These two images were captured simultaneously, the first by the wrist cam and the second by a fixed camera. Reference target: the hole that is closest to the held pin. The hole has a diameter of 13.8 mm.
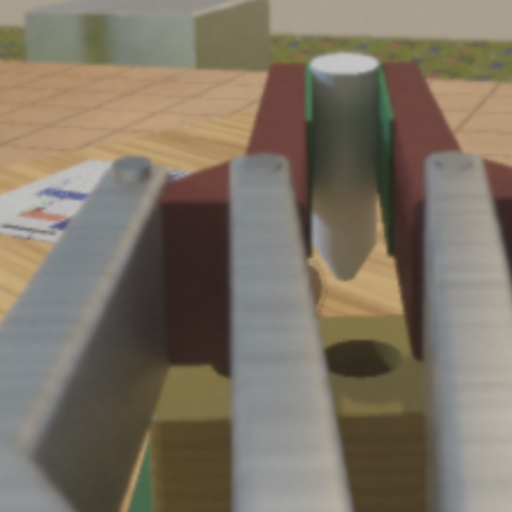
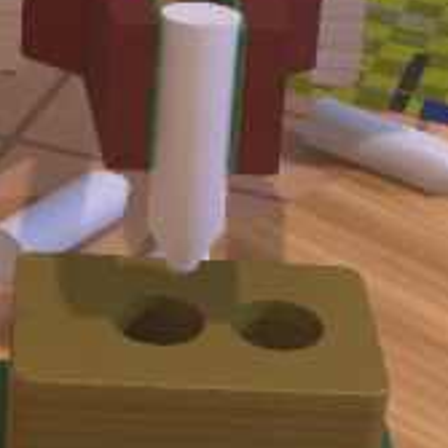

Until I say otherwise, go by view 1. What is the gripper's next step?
Tilt the held pin's upper end 7.0° to the far side, pivoting on its tip. Shift the held pin 2 mm right and 5 mm to the near side. Then slide it straight in.
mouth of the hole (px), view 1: (360, 357)
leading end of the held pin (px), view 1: (344, 275)
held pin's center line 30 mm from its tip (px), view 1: (344, 105)
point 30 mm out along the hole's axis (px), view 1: (357, 178)
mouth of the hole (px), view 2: (157, 319)
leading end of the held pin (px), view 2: (182, 266)
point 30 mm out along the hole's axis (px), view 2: (176, 136)
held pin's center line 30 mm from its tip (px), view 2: (197, 63)
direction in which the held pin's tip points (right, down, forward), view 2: [-0.08, 0.92, 0.39]
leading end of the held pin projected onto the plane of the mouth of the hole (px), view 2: (174, 338)
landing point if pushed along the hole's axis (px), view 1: (346, 344)
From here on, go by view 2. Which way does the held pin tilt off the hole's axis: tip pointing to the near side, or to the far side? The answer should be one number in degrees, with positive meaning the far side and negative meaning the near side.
-6.9
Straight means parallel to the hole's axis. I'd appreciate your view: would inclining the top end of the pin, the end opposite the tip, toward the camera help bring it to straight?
Yes
